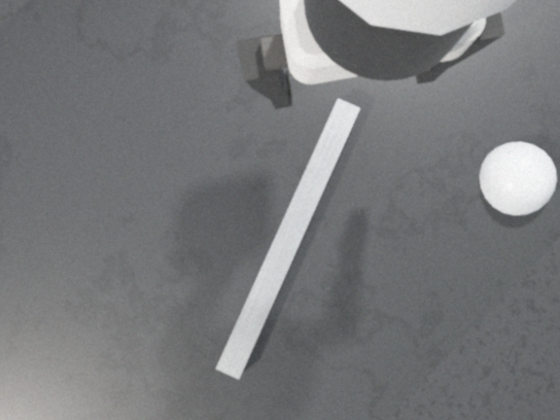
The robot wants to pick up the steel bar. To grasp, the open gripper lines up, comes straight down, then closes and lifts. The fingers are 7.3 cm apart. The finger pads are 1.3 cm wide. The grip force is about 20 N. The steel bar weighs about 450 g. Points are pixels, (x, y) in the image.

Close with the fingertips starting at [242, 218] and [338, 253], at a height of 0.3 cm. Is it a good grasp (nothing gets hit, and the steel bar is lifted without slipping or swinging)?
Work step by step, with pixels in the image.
Way in: clear.
The fingers overlap it by 1.4 cm from their tips.
Width at the pads: 1.7 cm
Once gripped, the pads press on it head-on.
Weight: about 450 g
Center of mass: [289, 236], 0.1 cm horizontally from the middle of where it's gripped
The pads can hold that.
Answer: Yes.
